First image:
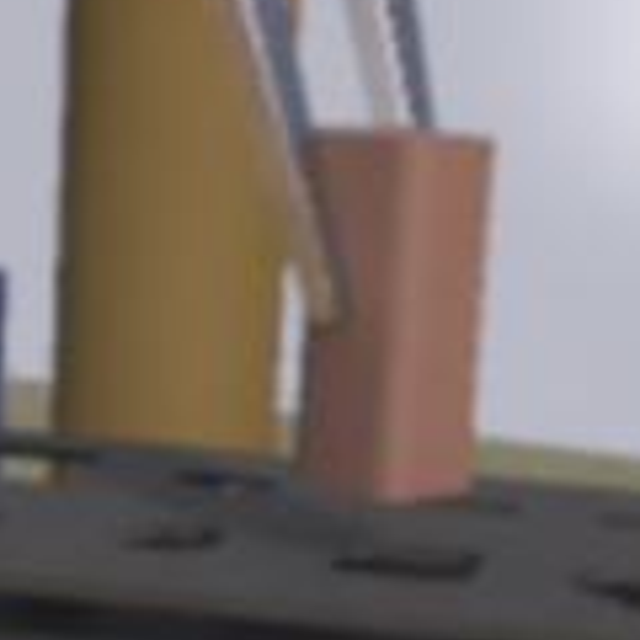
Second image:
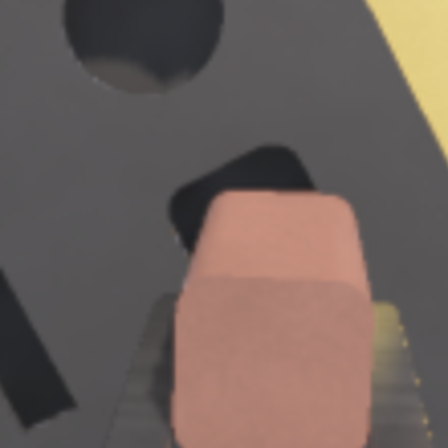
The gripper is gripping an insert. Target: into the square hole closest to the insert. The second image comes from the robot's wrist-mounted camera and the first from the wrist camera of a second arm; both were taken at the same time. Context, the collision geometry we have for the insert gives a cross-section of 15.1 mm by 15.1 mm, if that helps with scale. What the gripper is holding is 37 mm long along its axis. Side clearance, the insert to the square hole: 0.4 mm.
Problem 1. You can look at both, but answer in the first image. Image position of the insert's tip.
x=381, y=482
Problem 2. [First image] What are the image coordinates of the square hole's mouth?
x=405, y=560
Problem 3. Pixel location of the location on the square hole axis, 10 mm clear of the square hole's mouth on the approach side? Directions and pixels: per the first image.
x=411, y=468
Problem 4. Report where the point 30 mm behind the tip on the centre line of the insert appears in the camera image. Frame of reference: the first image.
x=400, y=197
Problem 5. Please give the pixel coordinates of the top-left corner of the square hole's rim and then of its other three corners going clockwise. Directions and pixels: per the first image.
x=344, y=536, x=487, y=551, x=469, y=585, x=318, y=569
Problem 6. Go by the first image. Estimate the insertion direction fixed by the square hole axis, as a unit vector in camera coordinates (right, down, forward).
[-0.10, 0.97, 0.23]
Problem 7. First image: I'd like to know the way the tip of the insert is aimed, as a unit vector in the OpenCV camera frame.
[-0.09, 0.97, 0.22]
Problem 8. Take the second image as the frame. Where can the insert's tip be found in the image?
x=279, y=265
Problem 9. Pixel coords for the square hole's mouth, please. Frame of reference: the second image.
x=255, y=231
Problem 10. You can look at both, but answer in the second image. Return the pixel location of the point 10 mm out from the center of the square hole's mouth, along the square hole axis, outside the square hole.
x=252, y=249
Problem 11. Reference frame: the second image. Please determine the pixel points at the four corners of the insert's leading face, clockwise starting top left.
x=207, y=189, x=357, y=196, x=349, y=339, x=203, y=332
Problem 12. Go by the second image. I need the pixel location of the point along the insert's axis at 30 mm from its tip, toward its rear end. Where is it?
x=274, y=348
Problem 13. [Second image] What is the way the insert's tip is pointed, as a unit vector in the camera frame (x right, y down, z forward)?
[-0.03, -0.08, 1.00]
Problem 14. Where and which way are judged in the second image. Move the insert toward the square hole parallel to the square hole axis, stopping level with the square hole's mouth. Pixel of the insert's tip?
x=279, y=248
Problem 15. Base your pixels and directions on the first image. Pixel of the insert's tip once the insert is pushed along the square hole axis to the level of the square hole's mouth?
x=375, y=560
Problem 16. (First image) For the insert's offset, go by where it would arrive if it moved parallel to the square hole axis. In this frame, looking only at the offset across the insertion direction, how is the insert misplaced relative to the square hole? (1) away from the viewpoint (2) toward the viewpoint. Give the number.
2
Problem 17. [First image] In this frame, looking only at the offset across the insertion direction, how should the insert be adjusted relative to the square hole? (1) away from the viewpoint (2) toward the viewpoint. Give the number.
1
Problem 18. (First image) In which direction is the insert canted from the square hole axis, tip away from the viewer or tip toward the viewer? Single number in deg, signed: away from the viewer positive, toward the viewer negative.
-1
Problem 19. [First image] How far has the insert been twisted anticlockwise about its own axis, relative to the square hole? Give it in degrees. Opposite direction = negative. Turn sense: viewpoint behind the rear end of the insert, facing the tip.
-30
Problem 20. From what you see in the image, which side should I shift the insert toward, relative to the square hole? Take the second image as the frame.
The left
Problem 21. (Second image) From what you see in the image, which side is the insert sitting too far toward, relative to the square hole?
The right
